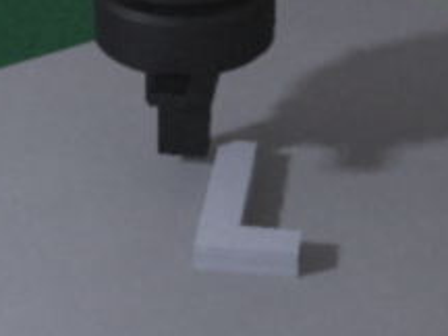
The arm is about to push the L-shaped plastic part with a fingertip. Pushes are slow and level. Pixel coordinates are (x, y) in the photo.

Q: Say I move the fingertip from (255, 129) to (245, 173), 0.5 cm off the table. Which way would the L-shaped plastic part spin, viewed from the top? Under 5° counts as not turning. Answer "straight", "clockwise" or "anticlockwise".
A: straight

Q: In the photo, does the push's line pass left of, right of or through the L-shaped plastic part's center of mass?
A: Through it
